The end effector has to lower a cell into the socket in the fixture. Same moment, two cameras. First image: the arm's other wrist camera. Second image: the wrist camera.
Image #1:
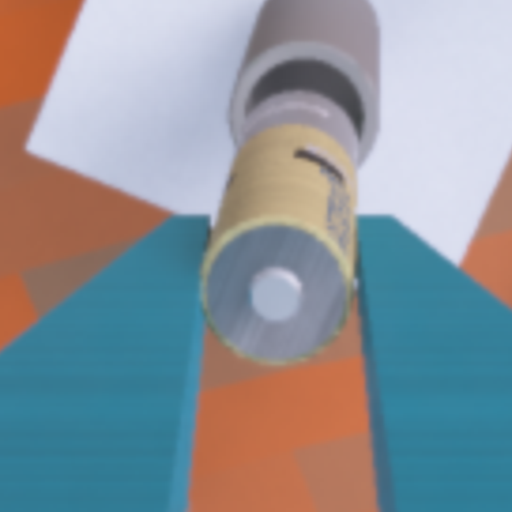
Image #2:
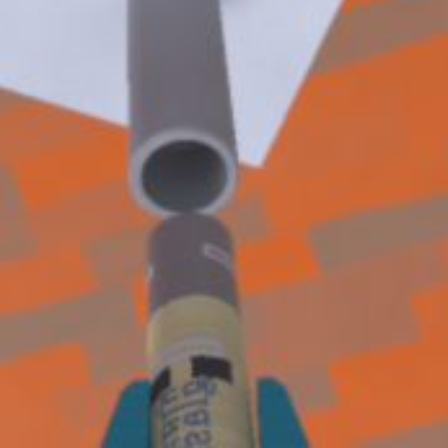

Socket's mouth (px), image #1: [304, 117]
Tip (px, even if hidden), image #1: [298, 149]
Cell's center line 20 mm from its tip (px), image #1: [289, 205]
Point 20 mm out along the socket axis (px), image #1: [296, 166]
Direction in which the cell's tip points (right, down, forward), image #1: [0.04, -0.22, 0.97]
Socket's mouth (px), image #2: [184, 176]
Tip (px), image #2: [189, 246]
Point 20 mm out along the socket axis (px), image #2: [191, 287]
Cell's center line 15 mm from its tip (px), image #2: [195, 339]
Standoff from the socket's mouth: 13.1 mm
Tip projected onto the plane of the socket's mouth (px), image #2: [185, 175]
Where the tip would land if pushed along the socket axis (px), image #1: [303, 118]

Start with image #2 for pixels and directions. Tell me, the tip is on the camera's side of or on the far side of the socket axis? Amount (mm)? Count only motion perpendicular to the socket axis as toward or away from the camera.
0.1 mm to the camera's side
